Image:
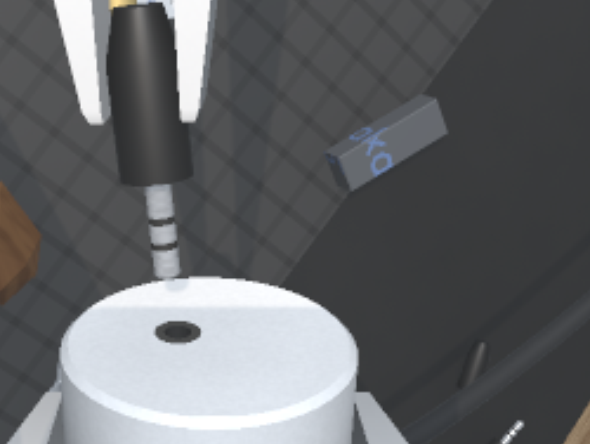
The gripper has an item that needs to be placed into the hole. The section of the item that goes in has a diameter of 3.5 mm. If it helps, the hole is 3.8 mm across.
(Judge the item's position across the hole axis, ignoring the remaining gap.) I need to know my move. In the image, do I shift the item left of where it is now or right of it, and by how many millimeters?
Right of it, 1.4 mm
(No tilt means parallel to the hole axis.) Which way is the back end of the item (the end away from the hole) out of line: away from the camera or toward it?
Away from the camera
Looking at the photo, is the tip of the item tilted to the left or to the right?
To the right.
